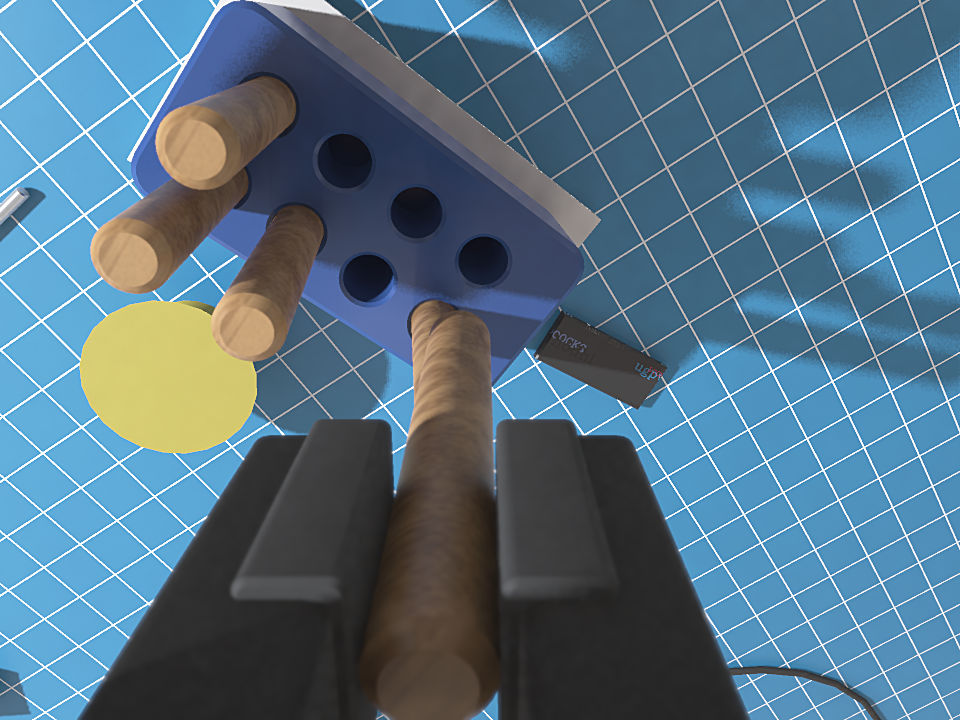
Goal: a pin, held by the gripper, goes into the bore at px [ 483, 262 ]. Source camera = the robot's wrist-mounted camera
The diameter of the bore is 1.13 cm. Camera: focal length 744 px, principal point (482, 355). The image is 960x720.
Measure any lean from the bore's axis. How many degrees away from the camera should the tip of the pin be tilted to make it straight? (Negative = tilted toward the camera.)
-5°

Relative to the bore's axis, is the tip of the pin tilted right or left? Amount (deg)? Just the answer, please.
5 deg right

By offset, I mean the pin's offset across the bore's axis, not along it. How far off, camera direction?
0.7 mm too far from the camera.

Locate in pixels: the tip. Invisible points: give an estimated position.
(459, 337)

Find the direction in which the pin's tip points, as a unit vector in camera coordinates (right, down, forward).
[0.00, -0.34, 0.94]

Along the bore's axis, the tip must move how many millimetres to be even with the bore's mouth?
36.5 mm

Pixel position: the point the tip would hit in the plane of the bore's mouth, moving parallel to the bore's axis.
(448, 274)

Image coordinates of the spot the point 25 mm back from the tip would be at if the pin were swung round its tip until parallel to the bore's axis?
(471, 400)

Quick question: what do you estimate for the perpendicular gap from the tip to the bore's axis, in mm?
8.5
